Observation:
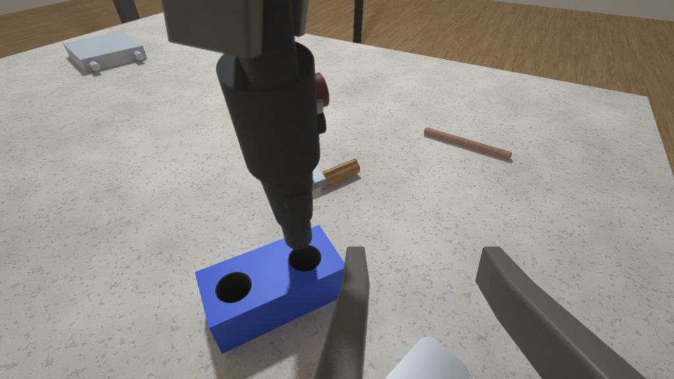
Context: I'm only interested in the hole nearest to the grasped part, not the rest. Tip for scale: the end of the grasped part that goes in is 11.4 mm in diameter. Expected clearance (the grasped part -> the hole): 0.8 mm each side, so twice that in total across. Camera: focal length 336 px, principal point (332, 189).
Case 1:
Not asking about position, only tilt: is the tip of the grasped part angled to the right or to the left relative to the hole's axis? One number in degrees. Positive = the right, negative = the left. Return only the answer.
2
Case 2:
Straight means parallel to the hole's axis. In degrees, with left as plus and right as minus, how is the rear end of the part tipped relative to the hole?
+2°
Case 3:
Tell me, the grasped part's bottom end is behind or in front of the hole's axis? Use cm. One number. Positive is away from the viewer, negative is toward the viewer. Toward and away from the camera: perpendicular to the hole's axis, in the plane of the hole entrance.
0.40
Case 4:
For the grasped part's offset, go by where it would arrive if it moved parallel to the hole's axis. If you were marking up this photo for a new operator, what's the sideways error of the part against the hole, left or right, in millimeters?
Left, 1.9 mm
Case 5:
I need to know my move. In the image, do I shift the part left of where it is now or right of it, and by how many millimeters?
Right of it, 1.9 mm
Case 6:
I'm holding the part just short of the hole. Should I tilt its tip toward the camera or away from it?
Toward the camera.
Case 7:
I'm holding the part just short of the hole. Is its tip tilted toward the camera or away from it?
Away from the camera.
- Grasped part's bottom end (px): (298, 237)
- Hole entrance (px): (304, 257)
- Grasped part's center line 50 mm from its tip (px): (282, 153)
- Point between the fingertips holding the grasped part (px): (249, 37)
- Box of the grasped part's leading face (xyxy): [285, 226, 311, 249]
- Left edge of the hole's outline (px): (289, 259)
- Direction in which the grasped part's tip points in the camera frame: [0.01, 0.61, 0.79]
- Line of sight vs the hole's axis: 37 degrees
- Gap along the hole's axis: 0.85 cm
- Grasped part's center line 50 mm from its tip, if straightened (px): (288, 134)
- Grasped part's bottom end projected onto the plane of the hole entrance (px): (299, 250)
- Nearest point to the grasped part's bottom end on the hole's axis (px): (303, 244)
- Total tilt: 11 degrees
